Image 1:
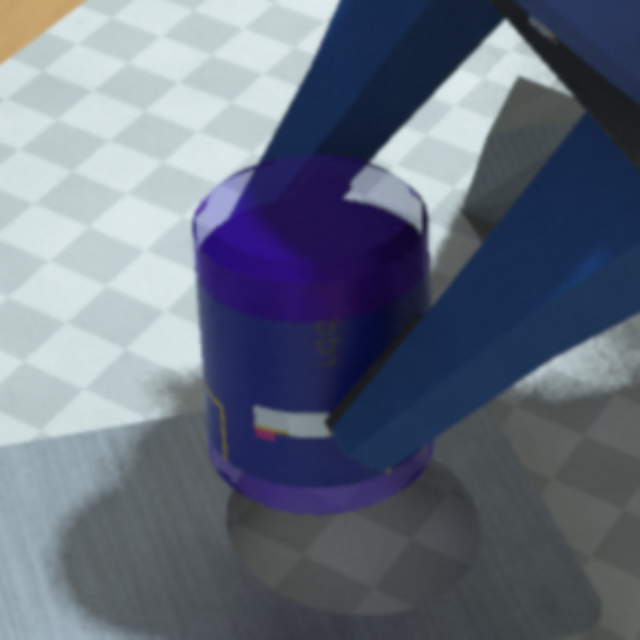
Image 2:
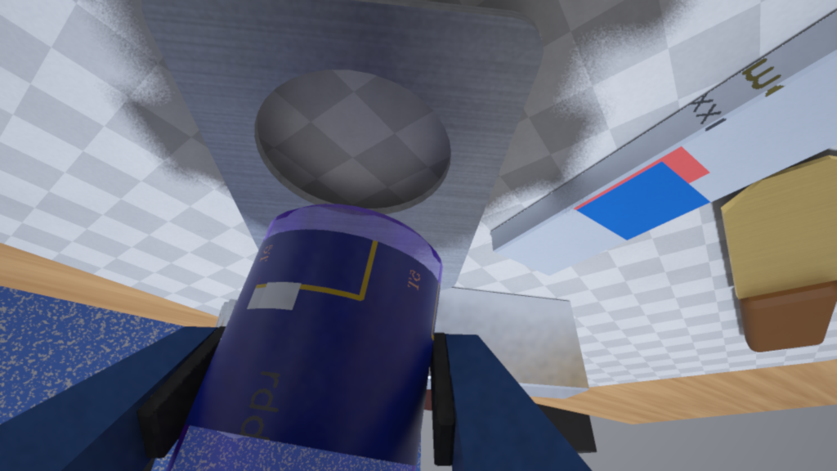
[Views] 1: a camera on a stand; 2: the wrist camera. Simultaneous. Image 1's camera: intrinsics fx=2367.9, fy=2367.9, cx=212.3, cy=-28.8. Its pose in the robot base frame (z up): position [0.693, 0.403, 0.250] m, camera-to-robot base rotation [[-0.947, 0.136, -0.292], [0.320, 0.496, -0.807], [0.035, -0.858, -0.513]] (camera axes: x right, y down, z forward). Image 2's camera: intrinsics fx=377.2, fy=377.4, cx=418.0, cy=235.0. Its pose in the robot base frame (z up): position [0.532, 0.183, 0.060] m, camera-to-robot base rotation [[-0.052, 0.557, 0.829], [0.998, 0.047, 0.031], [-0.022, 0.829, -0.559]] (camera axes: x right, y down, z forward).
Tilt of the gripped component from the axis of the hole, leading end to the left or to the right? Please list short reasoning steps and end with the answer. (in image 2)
Leading end at (358, 248)
30 mm back along its center line: (309, 430)
If it were straight, that would be at (335, 431)
The difference has a component of 25.3 px to the left
At about 7.23 px/mm, that's 25.3 / 7.23 = 3.5 mm
Its tail end leans asin(3.5 / 30) = 7° that way, so its leading end points to the right
Answer: Right

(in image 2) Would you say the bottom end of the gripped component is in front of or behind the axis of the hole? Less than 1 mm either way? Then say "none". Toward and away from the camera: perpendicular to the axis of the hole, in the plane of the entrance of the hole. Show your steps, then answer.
Image 2: leading end at (358, 248), hole at (355, 157)
Image 1: leading end at (322, 452), hole at (353, 520)
Let g be the gap along the axis, d the offset away from image 2's camera, and s the offset to the right in image 2
s ≈ 3.1 mm
In image 2 it looks 16.0 mm out along the axis: 0.71 g + 0.7 d - 0.02 s = 16.0
In image 1 it looks -5.2 mm across the axis (right is positive): -0.96 d + 0.27 s = -5.2
Solving: g = 16.4 mm, d = 6.3 mm
Answer: Behind

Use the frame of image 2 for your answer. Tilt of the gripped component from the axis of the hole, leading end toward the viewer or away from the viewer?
Toward
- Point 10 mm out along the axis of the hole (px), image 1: (358, 468)
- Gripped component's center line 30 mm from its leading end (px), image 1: (312, 269)
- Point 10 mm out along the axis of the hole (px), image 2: (348, 197)
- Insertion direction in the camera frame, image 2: [0.02, -0.83, 0.56]
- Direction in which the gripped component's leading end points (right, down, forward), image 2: [0.15, -0.85, 0.51]
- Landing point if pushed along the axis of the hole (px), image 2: (367, 181)
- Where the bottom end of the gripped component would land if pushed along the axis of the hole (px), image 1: (315, 538)

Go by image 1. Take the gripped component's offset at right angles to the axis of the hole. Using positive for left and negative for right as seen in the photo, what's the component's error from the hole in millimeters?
+5.2 mm
